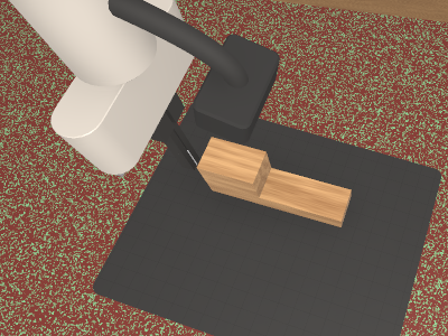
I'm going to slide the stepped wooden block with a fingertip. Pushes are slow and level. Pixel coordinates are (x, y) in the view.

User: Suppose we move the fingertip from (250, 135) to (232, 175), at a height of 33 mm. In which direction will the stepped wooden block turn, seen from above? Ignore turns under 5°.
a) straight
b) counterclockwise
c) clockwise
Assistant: b

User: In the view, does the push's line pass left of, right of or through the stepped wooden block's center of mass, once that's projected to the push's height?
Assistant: Left of it

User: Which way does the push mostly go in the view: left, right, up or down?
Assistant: down
